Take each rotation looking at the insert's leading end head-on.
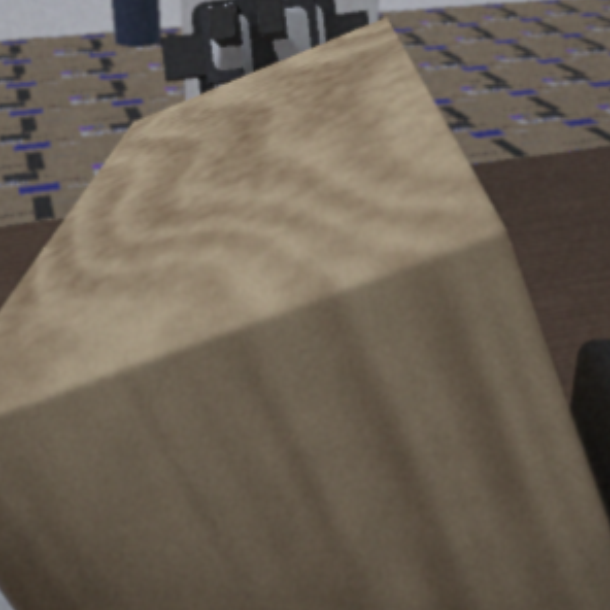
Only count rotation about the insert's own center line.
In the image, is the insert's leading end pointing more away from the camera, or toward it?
away
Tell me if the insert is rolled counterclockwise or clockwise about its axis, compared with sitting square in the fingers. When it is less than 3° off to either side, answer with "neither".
clockwise
